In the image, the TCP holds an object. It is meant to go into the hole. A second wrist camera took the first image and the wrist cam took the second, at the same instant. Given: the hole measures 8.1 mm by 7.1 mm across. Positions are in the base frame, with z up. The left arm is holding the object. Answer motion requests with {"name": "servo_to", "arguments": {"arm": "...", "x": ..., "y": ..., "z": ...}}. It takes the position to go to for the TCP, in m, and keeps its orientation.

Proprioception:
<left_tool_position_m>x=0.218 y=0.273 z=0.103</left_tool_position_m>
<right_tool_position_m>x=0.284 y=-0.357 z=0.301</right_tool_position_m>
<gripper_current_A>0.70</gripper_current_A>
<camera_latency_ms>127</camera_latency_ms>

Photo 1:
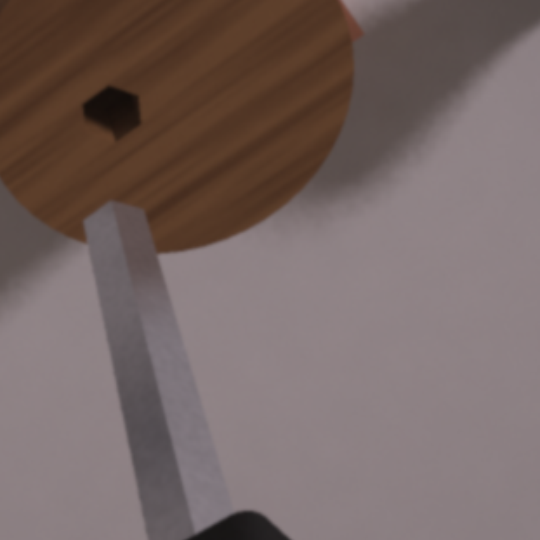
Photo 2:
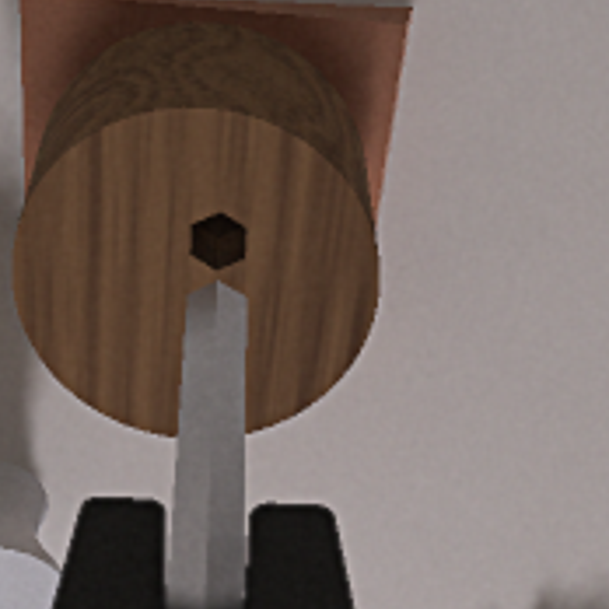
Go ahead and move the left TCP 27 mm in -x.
{"name": "servo_to", "arguments": {"arm": "left", "x": 0.191, "y": 0.273, "z": 0.103}}
